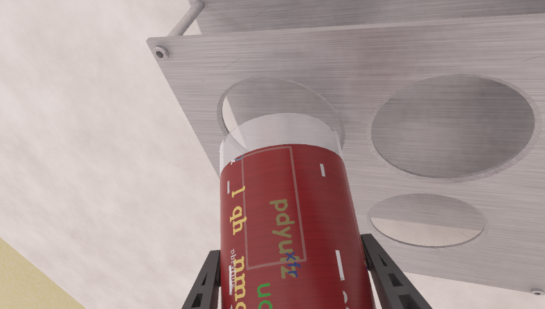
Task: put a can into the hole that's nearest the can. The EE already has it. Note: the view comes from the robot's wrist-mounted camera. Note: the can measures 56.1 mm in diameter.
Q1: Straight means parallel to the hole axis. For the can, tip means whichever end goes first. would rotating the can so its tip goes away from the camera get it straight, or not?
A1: yes

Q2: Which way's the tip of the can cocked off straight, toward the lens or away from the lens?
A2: Toward

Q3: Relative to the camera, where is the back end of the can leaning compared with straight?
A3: Away from the camera

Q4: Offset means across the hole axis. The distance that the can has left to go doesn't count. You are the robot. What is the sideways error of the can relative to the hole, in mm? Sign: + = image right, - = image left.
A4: +2.7 mm

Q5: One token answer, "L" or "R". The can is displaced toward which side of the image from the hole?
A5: R

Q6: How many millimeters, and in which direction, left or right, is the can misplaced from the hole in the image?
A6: 2.7 mm, right

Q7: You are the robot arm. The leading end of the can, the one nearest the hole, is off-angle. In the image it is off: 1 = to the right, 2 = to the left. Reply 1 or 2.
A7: 2
